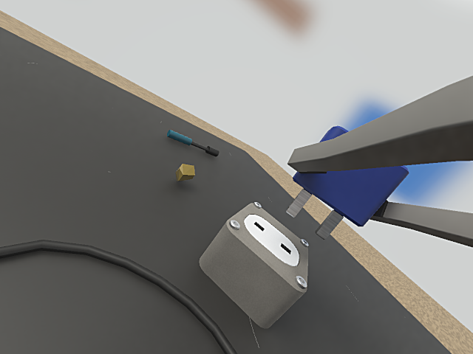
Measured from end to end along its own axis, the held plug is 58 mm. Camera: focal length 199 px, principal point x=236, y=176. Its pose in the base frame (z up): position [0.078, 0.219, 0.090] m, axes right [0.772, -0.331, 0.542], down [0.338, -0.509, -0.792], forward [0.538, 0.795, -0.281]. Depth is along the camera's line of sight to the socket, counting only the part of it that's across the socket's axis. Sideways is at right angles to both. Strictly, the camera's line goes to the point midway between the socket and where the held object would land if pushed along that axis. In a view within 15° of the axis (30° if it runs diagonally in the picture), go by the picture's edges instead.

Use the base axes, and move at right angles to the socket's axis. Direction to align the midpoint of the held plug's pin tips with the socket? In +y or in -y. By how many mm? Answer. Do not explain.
+y, 7.3 mm
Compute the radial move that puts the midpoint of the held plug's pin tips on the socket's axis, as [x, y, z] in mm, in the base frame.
[-6.8, 7.3, 0.0]
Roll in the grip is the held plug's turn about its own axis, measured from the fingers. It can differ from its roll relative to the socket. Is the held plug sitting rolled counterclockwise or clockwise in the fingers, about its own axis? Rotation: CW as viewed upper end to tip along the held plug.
clockwise
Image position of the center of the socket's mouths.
x=272, y=237
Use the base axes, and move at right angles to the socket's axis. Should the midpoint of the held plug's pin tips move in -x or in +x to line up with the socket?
-x
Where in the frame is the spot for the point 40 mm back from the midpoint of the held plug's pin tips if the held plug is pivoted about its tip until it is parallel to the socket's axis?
x=349, y=174
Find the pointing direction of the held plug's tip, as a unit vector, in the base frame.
[-0.08, -0.10, -0.99]
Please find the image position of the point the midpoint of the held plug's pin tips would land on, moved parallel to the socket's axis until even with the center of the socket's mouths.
x=284, y=247
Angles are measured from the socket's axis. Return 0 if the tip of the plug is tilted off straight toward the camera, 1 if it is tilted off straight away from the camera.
0
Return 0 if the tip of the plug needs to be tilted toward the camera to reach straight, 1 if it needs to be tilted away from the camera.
1
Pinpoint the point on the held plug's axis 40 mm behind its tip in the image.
x=346, y=173
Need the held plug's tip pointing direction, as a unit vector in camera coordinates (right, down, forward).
[-0.57, 0.81, 0.15]
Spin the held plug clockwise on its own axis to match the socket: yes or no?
yes
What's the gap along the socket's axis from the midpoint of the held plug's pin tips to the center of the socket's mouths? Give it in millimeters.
20.4 mm
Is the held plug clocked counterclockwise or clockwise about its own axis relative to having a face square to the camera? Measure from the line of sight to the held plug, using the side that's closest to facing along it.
counterclockwise
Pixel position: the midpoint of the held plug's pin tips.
x=304, y=225
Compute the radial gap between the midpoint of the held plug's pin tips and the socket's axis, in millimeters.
10.0 mm
